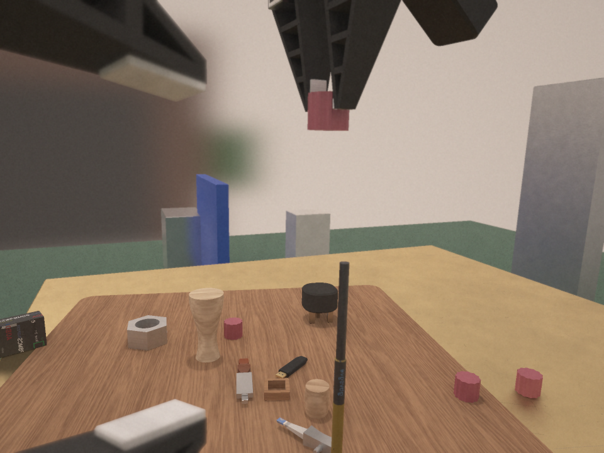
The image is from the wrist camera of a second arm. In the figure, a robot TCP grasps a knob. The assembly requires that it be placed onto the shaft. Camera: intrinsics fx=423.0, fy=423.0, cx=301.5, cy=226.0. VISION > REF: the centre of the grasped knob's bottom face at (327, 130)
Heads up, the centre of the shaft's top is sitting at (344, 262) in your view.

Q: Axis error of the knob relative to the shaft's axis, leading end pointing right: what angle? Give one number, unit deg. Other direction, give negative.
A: 0

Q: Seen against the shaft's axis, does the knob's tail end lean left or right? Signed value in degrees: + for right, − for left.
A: 0

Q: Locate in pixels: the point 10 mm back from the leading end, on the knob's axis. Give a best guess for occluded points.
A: (328, 109)

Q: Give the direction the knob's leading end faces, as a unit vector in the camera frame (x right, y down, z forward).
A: [-0.02, 0.98, 0.19]

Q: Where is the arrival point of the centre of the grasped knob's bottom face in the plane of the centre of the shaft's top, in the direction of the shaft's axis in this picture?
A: (323, 261)

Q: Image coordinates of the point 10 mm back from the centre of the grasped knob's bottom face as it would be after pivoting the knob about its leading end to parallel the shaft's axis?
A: (328, 109)

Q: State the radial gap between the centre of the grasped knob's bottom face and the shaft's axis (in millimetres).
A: 11
